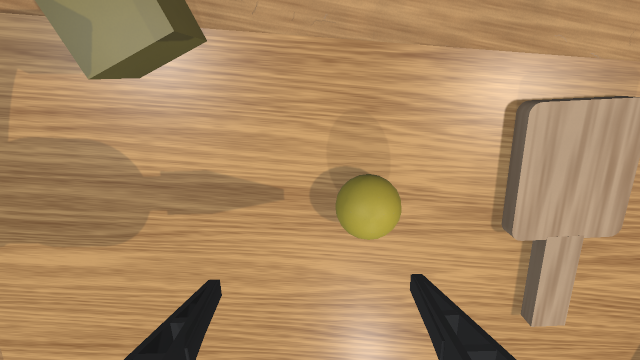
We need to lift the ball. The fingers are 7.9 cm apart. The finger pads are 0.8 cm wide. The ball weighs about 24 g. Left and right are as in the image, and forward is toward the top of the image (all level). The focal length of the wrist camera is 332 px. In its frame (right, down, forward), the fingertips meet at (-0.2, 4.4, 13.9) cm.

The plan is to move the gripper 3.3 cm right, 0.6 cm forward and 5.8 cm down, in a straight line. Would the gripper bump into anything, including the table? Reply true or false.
false

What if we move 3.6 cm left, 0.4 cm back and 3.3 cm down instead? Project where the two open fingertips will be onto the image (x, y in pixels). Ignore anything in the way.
(168, 255) and (321, 251)

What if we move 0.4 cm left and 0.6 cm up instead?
(206, 295) and (403, 290)

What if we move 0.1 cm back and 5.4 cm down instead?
(247, 231) and (384, 227)

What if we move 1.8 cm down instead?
(231, 264) and (400, 259)

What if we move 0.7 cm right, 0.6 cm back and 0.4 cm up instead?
(236, 305) and (428, 299)

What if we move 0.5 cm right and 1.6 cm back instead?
(235, 319) and (418, 314)
